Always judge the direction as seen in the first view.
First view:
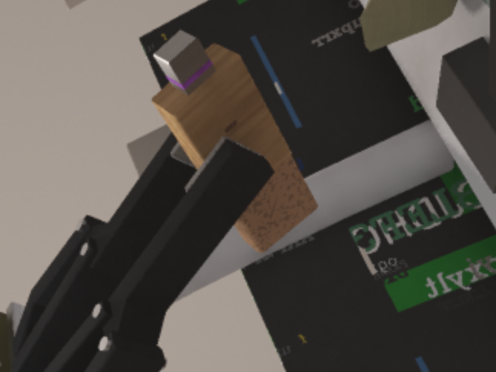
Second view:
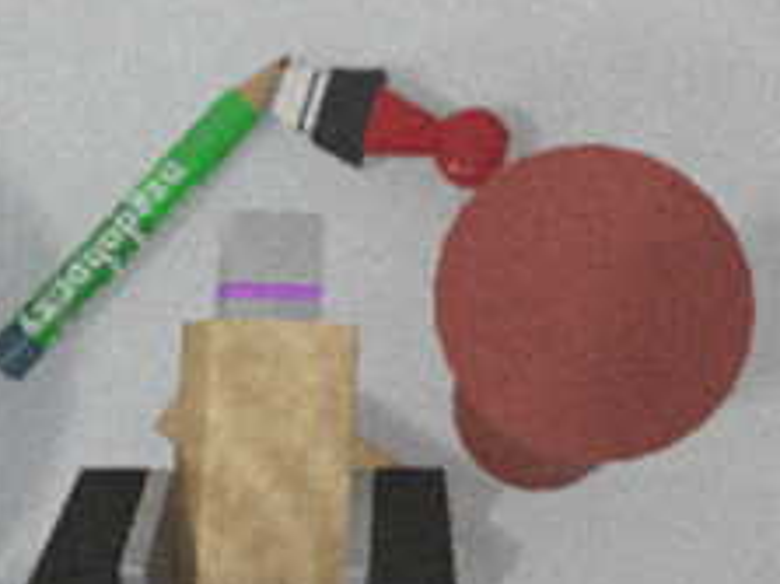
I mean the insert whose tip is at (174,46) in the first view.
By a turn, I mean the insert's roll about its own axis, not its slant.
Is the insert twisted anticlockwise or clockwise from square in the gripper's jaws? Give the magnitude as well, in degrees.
anticlockwise, 15 deg
